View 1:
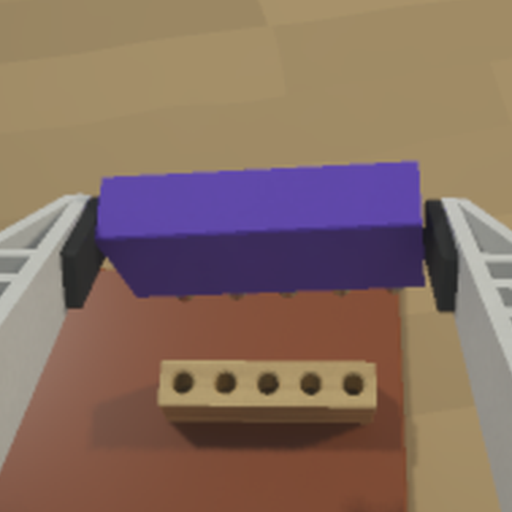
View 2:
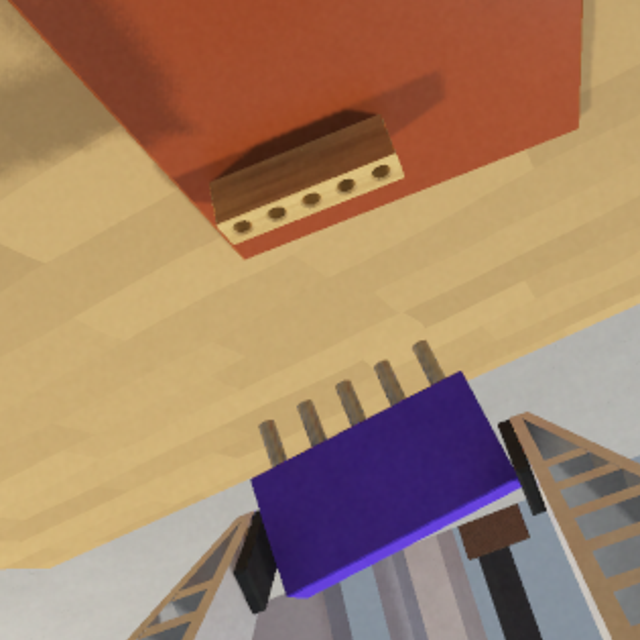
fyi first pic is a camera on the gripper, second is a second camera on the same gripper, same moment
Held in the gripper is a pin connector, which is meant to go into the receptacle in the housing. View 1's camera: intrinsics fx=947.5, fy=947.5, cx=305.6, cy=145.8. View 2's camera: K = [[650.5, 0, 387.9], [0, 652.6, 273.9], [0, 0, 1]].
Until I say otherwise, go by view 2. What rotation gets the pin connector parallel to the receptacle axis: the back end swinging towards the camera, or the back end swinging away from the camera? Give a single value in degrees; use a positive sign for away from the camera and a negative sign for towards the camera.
1.3
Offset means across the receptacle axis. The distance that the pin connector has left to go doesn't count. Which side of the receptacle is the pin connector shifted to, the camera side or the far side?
The far side, 3.6 mm.
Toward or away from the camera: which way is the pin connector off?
Away from the camera
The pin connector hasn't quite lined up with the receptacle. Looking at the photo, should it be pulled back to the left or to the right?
It should be pulled back to the right.
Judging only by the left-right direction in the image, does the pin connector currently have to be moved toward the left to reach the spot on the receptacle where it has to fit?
No
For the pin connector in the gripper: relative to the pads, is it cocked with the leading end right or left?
left
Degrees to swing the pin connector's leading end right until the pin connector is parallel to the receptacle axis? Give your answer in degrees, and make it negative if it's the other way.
7.2
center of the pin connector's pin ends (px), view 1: x=288, y=288
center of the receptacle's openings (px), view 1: x=267, y=383
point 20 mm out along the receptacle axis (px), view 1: x=264, y=349
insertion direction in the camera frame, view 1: [0.00, 0.50, 0.86]
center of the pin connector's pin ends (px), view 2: x=342, y=384
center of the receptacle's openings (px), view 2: x=311, y=200
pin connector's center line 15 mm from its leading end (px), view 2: x=373, y=458
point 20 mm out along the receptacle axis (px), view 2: x=334, y=278
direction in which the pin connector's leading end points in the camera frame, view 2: [-0.40, -0.77, 0.50]
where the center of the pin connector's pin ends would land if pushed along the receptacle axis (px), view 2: x=297, y=215
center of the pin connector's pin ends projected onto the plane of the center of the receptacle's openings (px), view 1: x=291, y=369
